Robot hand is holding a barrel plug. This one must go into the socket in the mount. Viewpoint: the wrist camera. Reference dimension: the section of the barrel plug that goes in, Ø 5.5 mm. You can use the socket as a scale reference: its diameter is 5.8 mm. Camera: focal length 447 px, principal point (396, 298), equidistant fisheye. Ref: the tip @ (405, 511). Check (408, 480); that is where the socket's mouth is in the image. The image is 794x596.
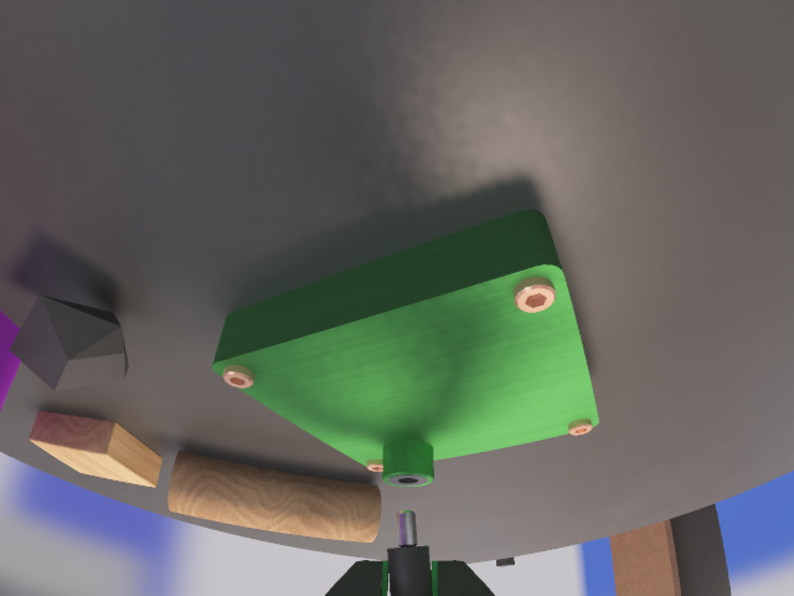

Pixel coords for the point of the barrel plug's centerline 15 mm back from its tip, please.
(408, 560)
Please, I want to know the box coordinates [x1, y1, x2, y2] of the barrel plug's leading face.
[398, 510, 412, 511]
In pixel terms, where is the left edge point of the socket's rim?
(397, 480)
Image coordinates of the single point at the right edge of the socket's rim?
(418, 480)
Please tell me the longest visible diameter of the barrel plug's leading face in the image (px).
13
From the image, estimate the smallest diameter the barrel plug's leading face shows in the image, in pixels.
1
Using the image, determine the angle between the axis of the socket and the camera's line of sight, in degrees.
74
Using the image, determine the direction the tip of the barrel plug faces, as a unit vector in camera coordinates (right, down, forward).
[-0.06, -0.83, 0.56]
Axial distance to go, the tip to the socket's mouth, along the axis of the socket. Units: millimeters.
7.4 mm
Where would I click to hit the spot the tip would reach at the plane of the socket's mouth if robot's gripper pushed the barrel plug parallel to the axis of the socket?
(405, 487)
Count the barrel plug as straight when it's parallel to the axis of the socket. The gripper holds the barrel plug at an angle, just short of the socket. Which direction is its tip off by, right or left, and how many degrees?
Left, 4 degrees
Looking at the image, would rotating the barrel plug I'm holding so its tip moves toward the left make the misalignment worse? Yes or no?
Yes
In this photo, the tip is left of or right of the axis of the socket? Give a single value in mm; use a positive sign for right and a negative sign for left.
-0.7
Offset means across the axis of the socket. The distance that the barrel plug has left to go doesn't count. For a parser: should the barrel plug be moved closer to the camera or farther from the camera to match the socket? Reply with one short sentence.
It should be moved closer to the camera.
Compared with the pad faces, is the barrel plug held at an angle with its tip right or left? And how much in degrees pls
4° left
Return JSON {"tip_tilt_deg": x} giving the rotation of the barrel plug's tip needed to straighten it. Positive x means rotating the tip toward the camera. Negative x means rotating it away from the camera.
{"tip_tilt_deg": -6}
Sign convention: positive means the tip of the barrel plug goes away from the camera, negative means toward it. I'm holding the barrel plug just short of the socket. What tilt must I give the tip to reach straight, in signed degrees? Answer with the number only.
6
